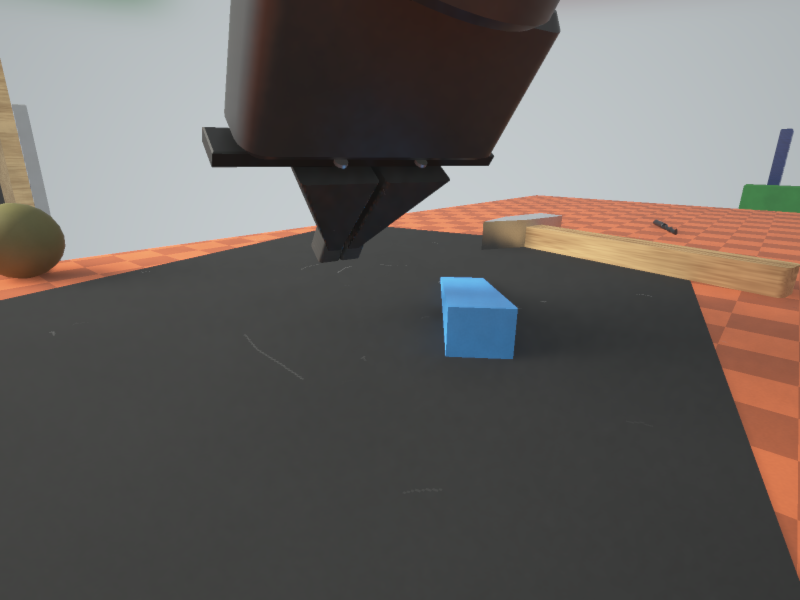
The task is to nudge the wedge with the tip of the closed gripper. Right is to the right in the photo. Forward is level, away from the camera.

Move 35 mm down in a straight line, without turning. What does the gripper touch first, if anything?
The table
